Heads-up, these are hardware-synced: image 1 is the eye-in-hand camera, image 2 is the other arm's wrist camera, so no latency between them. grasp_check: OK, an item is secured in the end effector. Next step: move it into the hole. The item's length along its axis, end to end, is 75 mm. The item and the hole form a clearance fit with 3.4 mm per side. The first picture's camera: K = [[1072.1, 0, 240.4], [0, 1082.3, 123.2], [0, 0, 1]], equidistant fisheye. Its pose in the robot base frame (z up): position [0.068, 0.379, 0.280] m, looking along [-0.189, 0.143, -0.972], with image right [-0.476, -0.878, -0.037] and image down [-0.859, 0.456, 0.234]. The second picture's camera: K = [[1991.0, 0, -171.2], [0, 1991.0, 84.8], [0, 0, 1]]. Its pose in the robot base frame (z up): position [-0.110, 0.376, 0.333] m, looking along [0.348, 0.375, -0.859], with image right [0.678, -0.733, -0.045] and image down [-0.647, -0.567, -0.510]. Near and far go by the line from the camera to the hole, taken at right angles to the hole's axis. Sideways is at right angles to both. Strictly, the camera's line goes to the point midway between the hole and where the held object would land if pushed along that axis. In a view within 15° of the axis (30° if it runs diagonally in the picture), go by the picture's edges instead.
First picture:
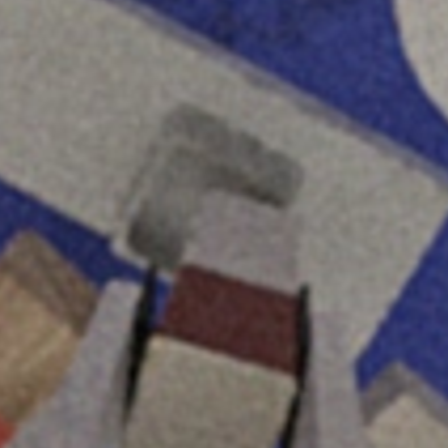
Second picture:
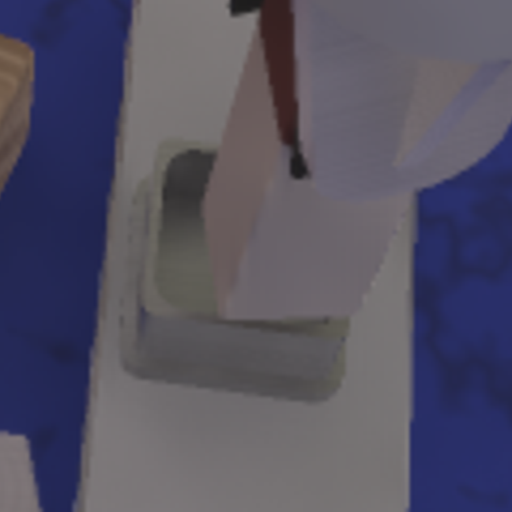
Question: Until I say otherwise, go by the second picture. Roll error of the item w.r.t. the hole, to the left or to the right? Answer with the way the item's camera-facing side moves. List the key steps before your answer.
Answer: Across its tip, its midline runs from (213, 260) to (343, 255)
Matched to the hole, that would run from (213, 248) to (344, 267)
So it's rolled about 12° to the right
So: right
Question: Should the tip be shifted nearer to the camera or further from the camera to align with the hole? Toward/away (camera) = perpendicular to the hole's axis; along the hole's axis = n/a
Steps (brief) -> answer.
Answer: The second picture: tip at (278, 258), hole at (250, 235)
The first picture: tip at (241, 246), hole at (202, 223)
Let g be the gap along the axis, d the offset away from the second picture's camera, and s the offset to the right in the second picture
s ≈ 4.5 mm
In the second picture it looks -1.7 mm out along the axis: 0.47 g + 0.89 d - 0.01 s = -1.7
In the first picture it looks 2.5 mm out along the axis: 0.33 g - 0.45 d - 0.83 s = 2.5
Solving: g = 9.5 mm, d = -6.9 mm
So: further
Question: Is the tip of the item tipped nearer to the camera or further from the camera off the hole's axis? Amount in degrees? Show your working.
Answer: Tip at (278, 258)
10 mm back along its center line: (292, 221)
If it were straight, that would be at (289, 224)
The difference has a component of 3.5 px further from the camera
At about 6.75 px/mm, that's 3.5 / 6.75 = 0.5 mm
Its rear end leans asin(0.5 / 10) = 3° that way, so its tip points nearer to the camera
So: nearer, 3 deg
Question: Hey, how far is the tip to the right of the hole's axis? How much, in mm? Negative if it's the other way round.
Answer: 4.5
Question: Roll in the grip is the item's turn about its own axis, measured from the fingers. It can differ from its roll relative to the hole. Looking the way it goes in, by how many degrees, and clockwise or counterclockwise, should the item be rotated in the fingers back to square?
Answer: It should be rotated 10° counterclockwise back to square.
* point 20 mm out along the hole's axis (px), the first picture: (194, 259)
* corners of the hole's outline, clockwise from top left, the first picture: (175, 138), (289, 199), (228, 304), (117, 246)
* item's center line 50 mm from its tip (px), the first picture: (220, 347)
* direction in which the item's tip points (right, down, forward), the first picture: [0.06, -0.19, 0.98]
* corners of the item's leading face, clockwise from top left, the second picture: (204, 203), (332, 199), (354, 314), (222, 319)
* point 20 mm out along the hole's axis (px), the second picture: (271, 168)
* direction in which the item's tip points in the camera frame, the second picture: [0.01, 0.54, 0.84]
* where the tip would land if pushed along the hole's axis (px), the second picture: (268, 288)
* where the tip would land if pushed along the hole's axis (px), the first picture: (243, 229)
